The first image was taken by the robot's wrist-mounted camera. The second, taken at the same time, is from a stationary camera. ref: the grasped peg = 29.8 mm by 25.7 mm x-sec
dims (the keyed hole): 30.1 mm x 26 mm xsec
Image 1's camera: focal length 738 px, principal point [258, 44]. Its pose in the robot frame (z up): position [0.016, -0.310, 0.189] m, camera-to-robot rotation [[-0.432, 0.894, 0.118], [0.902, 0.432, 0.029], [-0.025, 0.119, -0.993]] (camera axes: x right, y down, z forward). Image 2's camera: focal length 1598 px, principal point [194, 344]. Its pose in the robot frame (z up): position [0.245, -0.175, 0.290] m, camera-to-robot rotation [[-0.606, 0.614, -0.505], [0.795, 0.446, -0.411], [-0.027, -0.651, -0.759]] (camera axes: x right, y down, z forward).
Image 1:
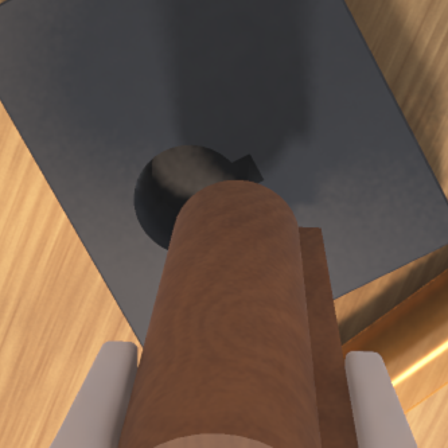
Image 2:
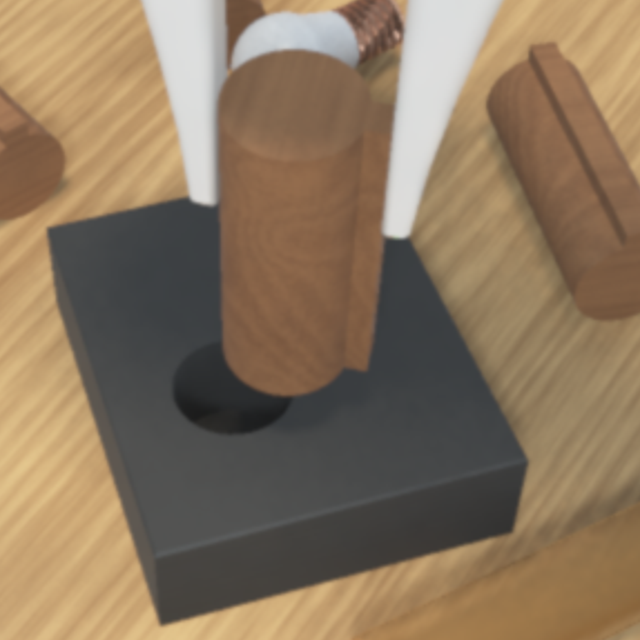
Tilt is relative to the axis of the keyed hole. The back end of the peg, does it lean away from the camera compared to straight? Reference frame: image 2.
No

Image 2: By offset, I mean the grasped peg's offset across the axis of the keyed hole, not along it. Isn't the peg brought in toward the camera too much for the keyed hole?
Yes

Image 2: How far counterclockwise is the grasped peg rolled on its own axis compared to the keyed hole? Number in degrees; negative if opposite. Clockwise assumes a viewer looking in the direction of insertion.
-31
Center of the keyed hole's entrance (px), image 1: [190, 200]
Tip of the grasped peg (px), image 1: [236, 239]
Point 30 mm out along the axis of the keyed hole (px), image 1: [172, 253]
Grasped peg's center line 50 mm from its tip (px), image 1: [223, 412]
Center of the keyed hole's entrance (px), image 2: [233, 386]
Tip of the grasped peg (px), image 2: [286, 342]
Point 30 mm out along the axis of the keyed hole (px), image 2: [231, 291]
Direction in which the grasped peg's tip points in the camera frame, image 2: [0.03, 0.57, 0.82]
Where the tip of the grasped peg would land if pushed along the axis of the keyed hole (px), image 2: [285, 399]
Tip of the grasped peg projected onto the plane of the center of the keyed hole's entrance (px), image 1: [240, 208]

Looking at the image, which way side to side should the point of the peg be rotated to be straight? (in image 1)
Right

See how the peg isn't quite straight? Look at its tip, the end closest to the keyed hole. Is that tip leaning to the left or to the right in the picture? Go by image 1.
Left

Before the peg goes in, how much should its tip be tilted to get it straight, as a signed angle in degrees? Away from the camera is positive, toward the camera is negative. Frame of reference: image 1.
+5°

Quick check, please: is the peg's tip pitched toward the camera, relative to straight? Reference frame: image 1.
Yes
